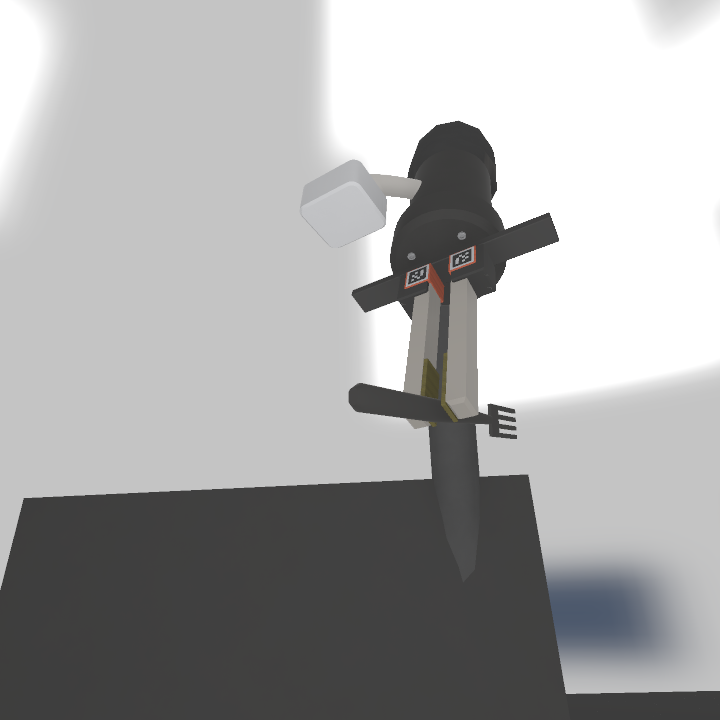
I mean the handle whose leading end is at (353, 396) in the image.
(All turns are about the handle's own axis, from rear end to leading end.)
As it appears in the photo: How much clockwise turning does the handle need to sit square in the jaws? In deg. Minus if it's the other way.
-9
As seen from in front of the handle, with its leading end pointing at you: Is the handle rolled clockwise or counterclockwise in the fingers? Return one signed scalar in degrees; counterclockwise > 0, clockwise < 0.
-9
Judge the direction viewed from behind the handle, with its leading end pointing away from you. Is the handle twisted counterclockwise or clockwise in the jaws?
counterclockwise
